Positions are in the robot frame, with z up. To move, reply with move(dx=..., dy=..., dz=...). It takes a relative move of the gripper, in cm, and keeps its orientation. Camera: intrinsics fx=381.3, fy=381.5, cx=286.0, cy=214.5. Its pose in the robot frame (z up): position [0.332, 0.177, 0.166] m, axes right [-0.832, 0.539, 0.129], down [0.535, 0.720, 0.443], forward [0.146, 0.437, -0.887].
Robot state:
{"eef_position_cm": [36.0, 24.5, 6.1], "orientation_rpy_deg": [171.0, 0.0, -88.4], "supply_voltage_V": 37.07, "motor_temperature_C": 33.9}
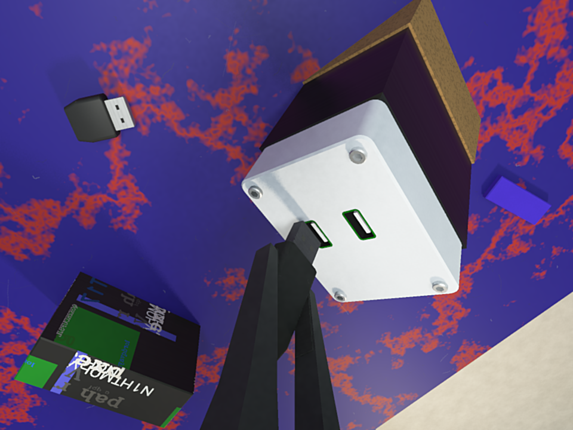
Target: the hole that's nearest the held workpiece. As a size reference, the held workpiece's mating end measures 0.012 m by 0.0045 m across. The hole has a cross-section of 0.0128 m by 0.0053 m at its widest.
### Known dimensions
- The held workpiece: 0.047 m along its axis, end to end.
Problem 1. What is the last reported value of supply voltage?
37.07 V
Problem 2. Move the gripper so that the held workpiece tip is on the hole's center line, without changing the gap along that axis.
move(dx=0.0, dy=0.4, dz=0.0)
